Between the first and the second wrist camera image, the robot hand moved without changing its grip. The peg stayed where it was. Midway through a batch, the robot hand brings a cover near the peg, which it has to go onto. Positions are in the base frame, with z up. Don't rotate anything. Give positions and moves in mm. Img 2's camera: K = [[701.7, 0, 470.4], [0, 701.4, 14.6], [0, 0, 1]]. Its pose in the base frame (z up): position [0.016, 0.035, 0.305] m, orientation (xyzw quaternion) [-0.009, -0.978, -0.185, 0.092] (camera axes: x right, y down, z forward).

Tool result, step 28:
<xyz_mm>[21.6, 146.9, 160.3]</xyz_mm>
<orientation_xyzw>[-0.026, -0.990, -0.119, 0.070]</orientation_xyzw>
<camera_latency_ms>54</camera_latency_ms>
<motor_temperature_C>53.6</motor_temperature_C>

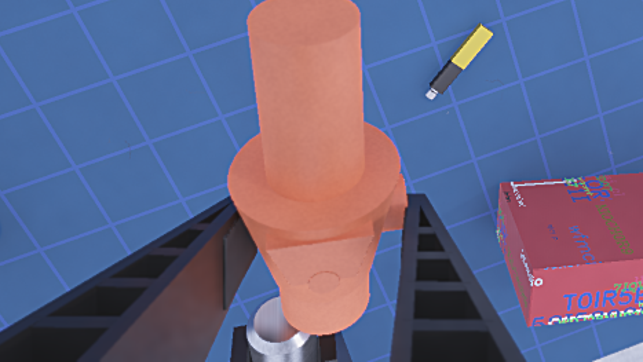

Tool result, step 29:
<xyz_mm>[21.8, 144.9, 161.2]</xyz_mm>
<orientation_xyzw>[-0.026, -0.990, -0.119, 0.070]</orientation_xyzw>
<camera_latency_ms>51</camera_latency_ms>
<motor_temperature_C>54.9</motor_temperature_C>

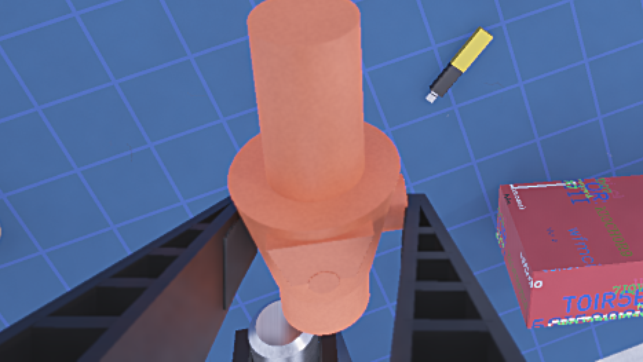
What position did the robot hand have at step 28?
[21.6, 146.9, 160.3]

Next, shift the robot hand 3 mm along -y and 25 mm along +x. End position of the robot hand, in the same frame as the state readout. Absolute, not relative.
[46.8, 141.9, 161.2]

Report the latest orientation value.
[-0.026, -0.990, -0.119, 0.070]
